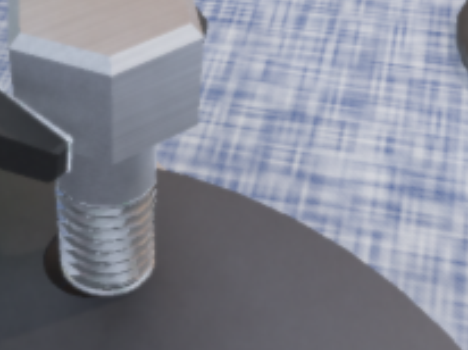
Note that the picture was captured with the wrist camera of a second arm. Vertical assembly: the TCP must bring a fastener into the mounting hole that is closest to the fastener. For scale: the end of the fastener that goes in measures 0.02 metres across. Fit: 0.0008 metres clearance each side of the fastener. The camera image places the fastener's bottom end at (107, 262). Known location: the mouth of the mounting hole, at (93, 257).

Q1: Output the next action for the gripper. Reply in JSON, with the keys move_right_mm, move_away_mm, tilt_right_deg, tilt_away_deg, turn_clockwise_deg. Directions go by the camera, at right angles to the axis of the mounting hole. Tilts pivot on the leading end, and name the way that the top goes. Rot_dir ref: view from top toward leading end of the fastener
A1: {"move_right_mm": -2.7, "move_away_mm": 2.4, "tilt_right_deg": -3, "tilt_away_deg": -3, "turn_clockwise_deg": 0}
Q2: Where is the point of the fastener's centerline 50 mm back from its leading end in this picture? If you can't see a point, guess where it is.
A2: (103, 66)
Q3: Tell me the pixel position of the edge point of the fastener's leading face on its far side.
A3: (103, 232)
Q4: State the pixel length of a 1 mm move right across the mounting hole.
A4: 4.7
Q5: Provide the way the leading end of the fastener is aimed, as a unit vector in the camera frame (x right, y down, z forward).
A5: [0.01, 0.73, 0.68]
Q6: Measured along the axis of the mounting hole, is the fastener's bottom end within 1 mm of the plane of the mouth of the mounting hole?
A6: Yes
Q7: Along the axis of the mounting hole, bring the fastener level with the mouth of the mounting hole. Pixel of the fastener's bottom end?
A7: (107, 265)
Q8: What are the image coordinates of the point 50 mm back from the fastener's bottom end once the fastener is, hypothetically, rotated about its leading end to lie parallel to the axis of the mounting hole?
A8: (91, 75)
